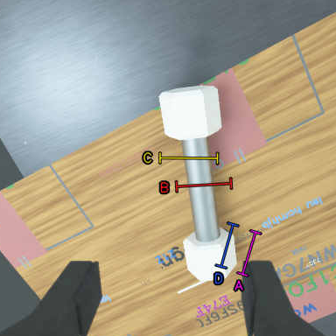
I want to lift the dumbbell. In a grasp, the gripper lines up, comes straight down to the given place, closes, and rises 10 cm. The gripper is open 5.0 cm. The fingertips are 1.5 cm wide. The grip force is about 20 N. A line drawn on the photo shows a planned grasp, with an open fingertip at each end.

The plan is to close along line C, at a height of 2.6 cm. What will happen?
It slips out of the fingers as they lift.
